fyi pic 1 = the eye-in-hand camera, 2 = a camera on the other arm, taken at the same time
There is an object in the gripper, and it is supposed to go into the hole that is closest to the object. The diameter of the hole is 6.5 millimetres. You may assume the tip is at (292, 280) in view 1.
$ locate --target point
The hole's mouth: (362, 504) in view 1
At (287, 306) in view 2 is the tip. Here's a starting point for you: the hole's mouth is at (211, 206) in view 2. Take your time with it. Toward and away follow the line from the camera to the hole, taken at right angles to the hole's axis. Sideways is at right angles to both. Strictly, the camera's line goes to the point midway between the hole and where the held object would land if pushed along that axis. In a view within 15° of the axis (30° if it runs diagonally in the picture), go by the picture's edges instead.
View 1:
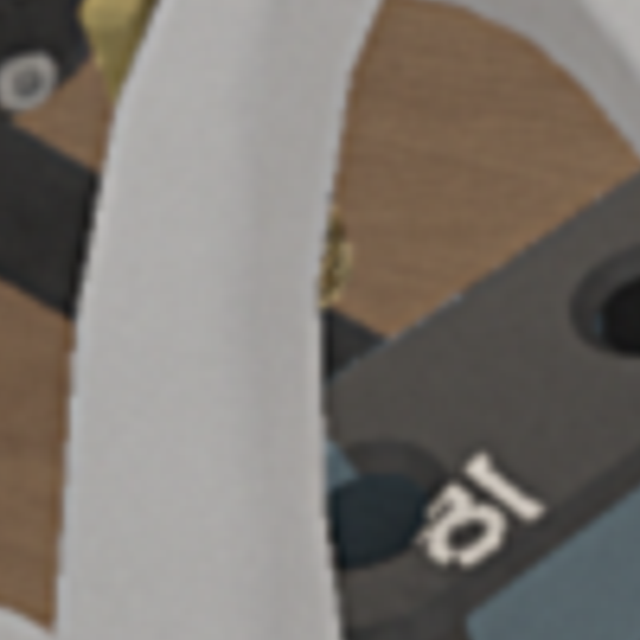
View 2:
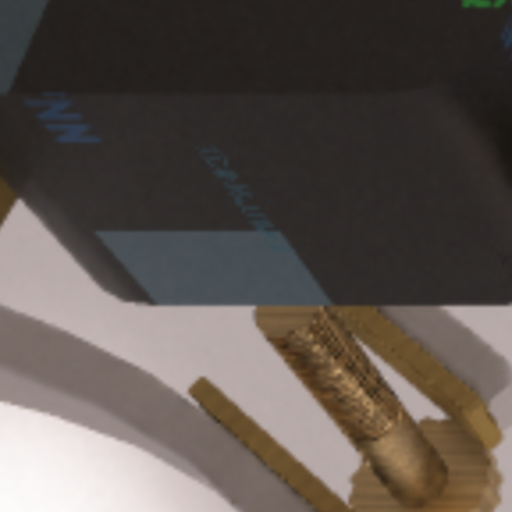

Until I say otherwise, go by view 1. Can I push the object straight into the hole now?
Yes. It's lined up and straight, so slide it straight in.
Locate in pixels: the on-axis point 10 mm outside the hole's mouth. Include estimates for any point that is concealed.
(322, 374)
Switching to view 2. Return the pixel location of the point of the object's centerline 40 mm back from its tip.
(429, 492)
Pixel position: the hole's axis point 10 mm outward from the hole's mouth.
(258, 267)
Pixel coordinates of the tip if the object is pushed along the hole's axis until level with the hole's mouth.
(211, 205)
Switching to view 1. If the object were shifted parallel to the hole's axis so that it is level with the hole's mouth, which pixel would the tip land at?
(362, 504)
